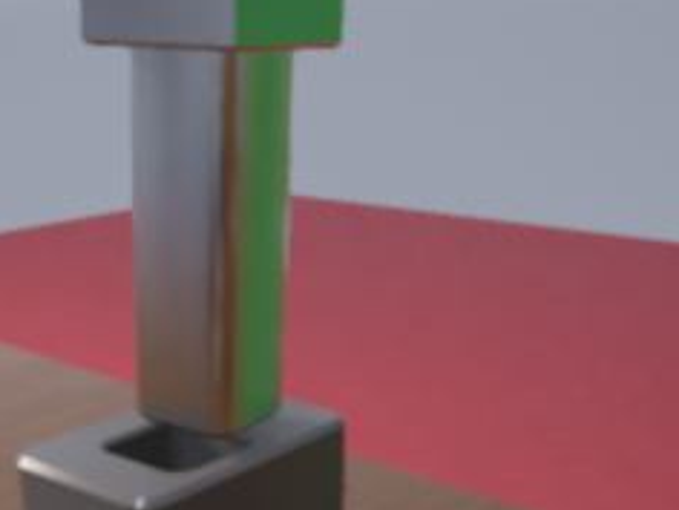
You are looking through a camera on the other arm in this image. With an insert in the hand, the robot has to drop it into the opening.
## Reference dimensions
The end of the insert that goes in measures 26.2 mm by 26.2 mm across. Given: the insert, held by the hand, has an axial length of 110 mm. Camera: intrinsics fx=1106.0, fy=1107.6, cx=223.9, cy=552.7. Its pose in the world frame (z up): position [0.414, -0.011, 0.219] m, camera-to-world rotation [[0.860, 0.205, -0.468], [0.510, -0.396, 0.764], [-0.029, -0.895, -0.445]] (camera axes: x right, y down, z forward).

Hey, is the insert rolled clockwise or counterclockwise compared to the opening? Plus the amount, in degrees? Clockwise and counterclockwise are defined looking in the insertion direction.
6° counterclockwise
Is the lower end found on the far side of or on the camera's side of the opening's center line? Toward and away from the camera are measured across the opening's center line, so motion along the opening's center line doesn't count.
far side
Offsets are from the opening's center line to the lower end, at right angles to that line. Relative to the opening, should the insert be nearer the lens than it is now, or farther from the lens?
Nearer
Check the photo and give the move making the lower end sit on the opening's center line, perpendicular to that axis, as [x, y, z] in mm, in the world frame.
[-1.9, -10.4, 0.0]
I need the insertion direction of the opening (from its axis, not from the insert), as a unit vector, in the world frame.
[0.00, 0.00, -1.00]
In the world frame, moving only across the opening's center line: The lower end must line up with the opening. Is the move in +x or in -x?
-x
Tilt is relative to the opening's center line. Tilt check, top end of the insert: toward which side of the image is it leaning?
Right
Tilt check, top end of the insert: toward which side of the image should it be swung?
Left
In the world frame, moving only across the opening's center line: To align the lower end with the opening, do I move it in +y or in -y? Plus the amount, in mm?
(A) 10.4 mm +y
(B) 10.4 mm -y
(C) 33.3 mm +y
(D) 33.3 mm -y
B
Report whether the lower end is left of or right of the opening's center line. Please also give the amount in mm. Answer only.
7.2 mm right
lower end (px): [209, 414]
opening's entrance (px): [178, 442]
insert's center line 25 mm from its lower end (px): [210, 305]
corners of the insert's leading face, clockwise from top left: [135, 416], [200, 391], [281, 412], [219, 440]
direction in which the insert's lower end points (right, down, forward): [-0.02, 0.90, 0.45]
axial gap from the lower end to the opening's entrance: 3.6 mm
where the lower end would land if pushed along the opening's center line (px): [209, 429]
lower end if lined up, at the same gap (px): [177, 427]
